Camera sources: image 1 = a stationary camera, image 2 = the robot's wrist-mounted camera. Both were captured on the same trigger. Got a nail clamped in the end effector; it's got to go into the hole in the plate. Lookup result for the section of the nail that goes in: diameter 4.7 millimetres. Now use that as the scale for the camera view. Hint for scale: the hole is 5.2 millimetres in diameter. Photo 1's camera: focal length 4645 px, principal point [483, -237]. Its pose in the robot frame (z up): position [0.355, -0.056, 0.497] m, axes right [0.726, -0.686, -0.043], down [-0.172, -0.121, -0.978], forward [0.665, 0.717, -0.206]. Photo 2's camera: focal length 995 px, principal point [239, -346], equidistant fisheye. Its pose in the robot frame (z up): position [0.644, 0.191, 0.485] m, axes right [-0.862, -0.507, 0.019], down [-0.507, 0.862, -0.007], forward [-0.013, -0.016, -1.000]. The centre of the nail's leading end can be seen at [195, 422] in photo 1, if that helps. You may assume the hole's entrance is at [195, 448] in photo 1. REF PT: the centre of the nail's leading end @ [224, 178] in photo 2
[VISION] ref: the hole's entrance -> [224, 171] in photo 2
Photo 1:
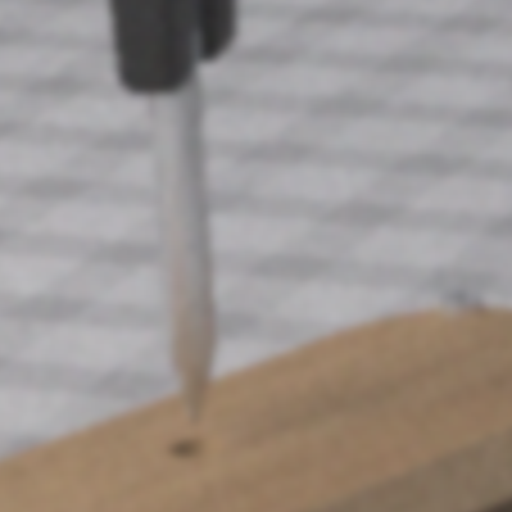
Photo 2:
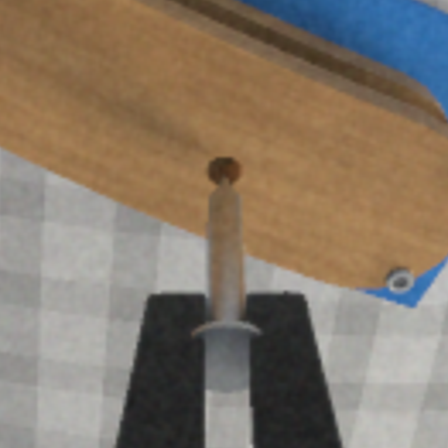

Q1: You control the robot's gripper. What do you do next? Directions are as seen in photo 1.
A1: It's lined up and straight, so slide it straight in.
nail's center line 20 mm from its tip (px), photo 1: [182, 210]
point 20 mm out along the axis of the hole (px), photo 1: [182, 237]
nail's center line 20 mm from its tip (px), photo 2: [225, 251]
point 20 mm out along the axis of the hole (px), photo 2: [225, 242]
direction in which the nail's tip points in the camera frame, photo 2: [-0.02, 0.01, 1.00]
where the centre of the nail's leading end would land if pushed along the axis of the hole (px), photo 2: [224, 170]
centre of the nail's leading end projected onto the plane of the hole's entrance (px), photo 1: [197, 448]
